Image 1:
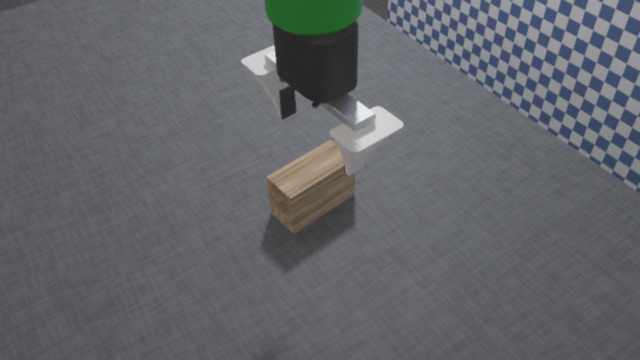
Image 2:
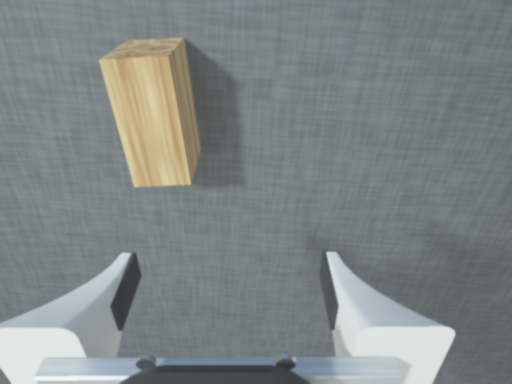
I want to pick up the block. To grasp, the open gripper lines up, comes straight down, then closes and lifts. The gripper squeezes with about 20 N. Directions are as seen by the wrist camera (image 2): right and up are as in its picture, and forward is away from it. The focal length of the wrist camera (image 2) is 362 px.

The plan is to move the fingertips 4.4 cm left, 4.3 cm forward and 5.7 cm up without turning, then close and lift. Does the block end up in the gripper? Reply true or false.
false

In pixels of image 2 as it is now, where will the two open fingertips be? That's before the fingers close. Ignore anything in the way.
(78, 131) and (216, 130)

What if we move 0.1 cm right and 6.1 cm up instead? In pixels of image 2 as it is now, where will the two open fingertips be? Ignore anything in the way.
(143, 100) and (324, 99)
